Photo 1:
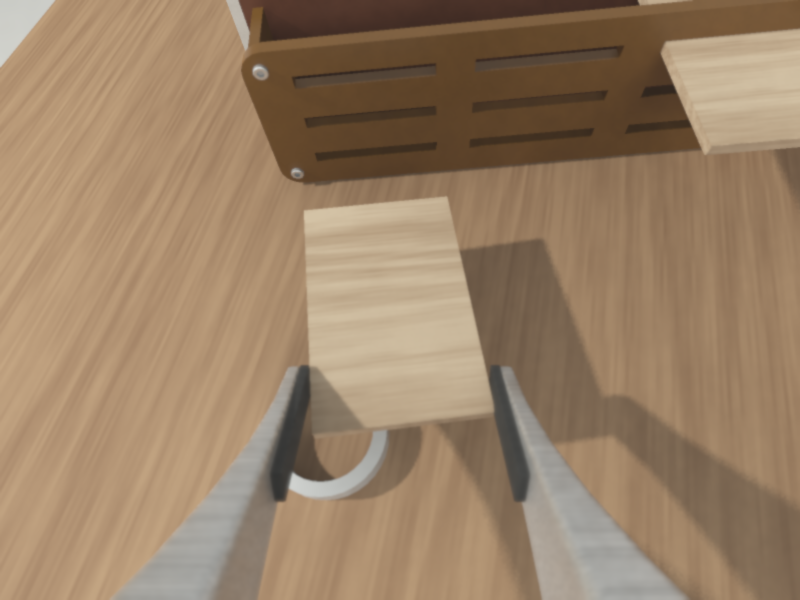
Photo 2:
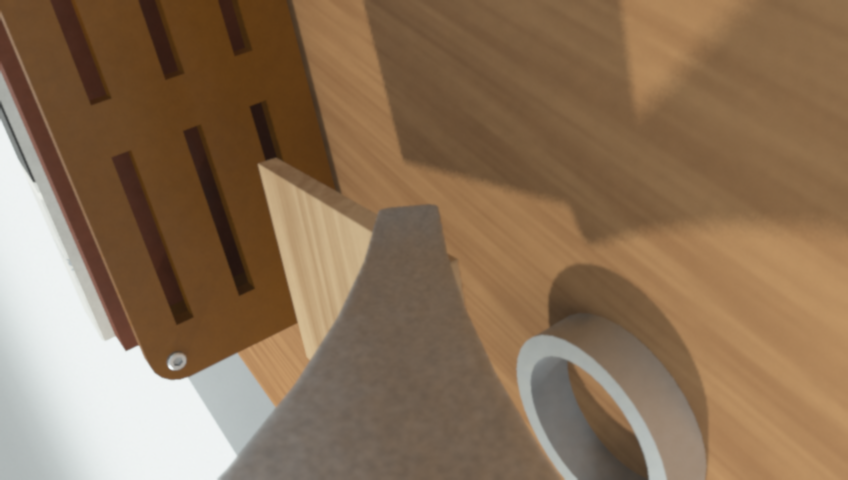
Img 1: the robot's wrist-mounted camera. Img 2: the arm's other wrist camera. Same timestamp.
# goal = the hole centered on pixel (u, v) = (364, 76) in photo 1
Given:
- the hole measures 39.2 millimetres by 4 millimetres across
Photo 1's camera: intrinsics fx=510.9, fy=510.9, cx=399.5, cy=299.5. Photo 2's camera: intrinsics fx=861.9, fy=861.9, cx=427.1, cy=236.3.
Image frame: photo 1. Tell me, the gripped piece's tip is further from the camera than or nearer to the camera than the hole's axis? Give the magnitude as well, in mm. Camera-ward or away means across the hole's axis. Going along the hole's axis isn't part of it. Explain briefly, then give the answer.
Photo 1: tip at (376, 207), hole at (364, 76)
Photo 2: tip at (291, 261), hole at (155, 241)
Let g be the gap along the axis, d the offset away from photo 1's camera, and s the offset to the right in photo 1
s ≈ 1.9 mm
In photo 1 it looks 32.5 mm out along the axis: 0.63 g + 0.78 d - 0.01 s = 32.5
In photo 2 it looks 15.1 mm across the axis (right is positive): 0.9 d + 0.43 s = 15.1
Solving: g = 32.0 mm, d = 15.9 mm
So: Further, 15.9 mm
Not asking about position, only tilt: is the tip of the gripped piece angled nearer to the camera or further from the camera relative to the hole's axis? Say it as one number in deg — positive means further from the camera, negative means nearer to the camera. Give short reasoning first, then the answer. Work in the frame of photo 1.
If it were straight, the gripped piece would be seen about 52° from end-on
It's seen about 50° from end-on
Its back end leans 52 - 50 = 2° nearer to the camera, so its tip points further from the camera
So: 2
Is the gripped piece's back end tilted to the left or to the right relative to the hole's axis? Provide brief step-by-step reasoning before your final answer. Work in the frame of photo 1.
Tip at (376, 207)
50 mm back along its center line: (398, 379)
If it were straight, that would be at (383, 385)
The difference has a component of 15.1 px to the right
At about 4.46 px/mm, that's 15.1 / 4.46 = 3.4 mm
Its back end leans asin(3.4 / 50) = 4° that way, so its tip points to the left
So: Right
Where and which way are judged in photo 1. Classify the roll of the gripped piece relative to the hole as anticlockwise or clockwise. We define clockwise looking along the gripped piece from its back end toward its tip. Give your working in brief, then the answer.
Across its tip, its midline runs from (304, 214) to (446, 200)
Matched to the hole, that would run from (305, 217) to (446, 197)
So it's rolled about 4° clockwise
So: Clockwise
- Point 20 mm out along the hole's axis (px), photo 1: (366, 130)
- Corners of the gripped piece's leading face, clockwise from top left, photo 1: (303, 210), (447, 195), (446, 204), (305, 218)
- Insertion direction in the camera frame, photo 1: [-0.05, -0.89, 0.46]
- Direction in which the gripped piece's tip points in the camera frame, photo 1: [-0.12, -0.86, 0.50]
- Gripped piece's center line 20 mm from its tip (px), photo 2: (336, 297)
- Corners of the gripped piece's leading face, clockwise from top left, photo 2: (257, 163), (275, 157), (322, 349), (306, 356)
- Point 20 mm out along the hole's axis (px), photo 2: (187, 276)
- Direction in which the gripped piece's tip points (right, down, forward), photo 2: [-0.49, -0.27, 0.83]
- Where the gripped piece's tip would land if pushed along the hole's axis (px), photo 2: (226, 209)
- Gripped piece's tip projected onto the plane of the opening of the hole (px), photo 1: (372, 120)
